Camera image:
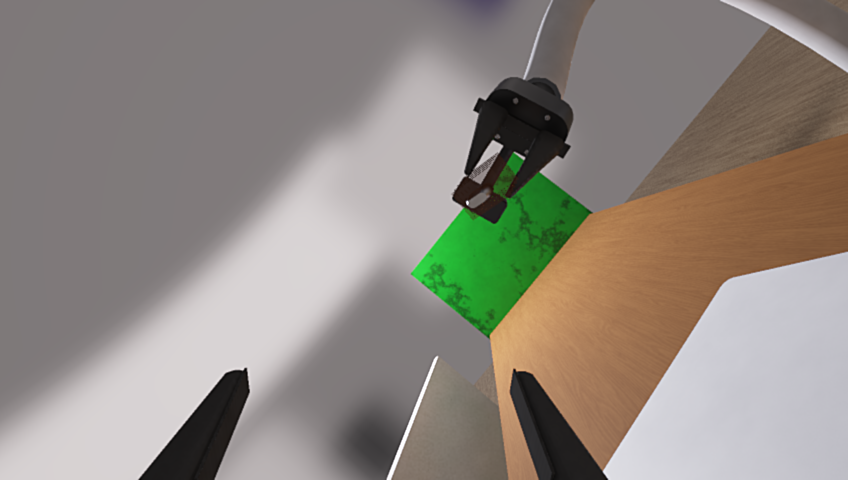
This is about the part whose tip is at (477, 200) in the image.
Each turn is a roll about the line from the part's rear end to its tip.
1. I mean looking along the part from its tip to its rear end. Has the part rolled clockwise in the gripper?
Yes
